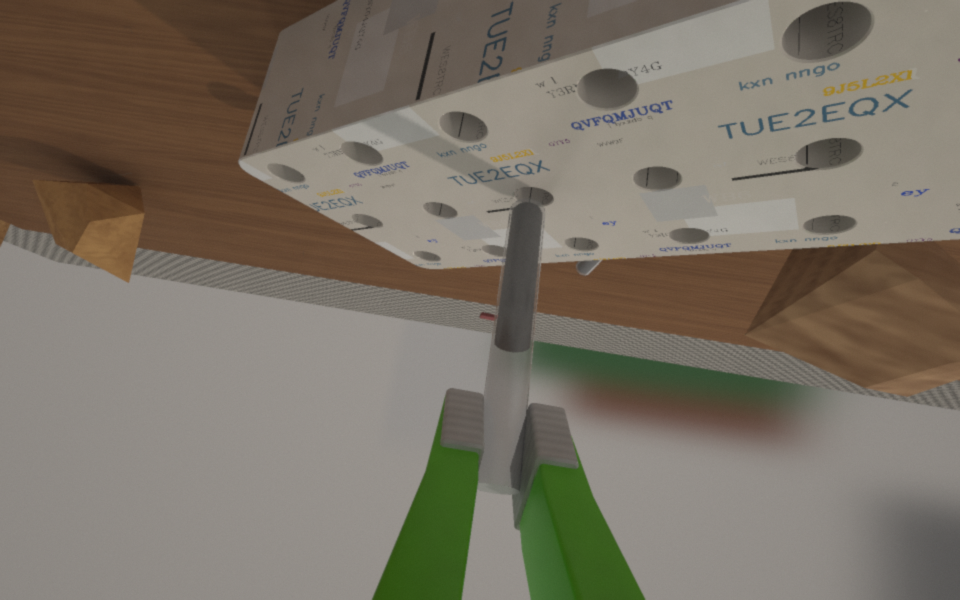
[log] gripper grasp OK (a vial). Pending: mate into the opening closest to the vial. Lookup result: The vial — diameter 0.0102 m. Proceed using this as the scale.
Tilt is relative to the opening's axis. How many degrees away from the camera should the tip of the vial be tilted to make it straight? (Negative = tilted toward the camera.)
-16°

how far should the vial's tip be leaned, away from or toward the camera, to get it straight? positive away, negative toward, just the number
-16°

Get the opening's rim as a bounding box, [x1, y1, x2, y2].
[513, 187, 552, 206]

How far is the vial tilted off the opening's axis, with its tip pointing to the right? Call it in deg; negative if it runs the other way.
-2

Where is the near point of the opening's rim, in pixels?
(534, 187)

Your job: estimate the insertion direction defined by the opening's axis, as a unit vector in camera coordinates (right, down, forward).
[0.17, -0.96, 0.24]

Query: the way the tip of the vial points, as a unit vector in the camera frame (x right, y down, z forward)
[0.13, -0.85, 0.50]

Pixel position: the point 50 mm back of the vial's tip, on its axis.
(508, 372)

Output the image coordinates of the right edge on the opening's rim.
(552, 200)

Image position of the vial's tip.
(527, 209)

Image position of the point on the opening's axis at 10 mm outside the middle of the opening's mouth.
(528, 229)

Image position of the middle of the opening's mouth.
(533, 197)

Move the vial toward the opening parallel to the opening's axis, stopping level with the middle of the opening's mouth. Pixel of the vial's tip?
(530, 195)
